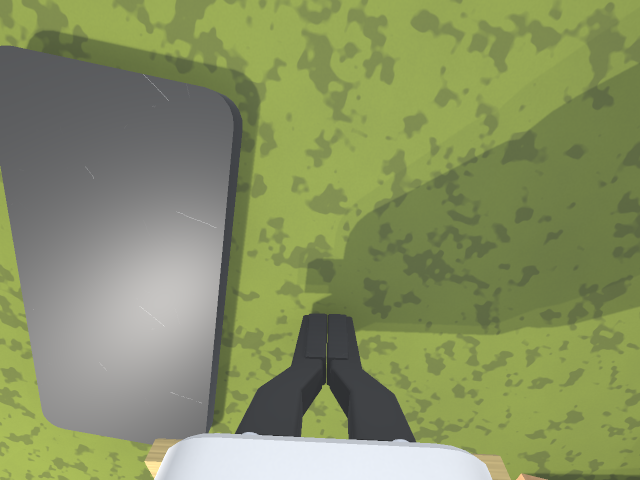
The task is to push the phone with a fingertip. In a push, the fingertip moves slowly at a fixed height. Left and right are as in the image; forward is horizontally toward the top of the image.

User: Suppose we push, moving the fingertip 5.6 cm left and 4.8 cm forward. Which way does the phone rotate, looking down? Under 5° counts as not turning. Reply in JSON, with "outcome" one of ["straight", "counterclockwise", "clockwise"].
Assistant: {"outcome": "counterclockwise"}

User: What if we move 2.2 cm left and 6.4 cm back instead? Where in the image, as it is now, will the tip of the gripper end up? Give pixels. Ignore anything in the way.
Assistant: (280, 437)
